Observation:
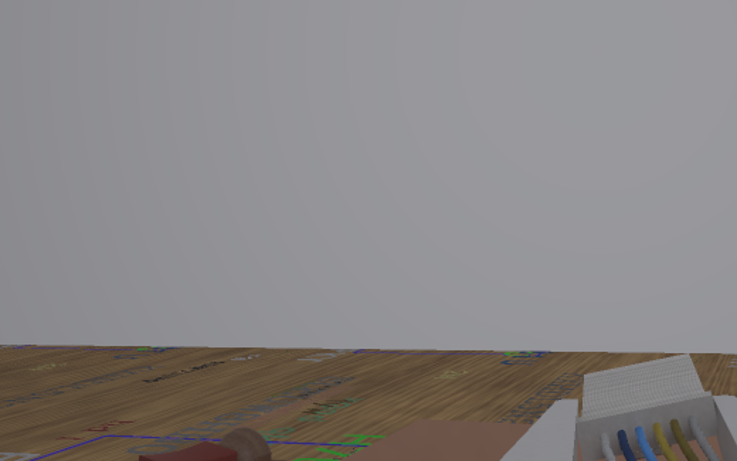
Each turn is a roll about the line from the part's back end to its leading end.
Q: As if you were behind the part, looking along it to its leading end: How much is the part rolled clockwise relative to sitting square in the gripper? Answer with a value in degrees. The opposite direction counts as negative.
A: -9.8
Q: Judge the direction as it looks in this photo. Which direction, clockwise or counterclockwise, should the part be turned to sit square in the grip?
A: Clockwise
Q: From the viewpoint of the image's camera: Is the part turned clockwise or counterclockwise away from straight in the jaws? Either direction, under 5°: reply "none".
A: Counterclockwise
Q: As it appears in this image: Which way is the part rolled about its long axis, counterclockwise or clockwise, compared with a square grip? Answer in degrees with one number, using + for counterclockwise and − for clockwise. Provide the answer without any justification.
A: +9.8
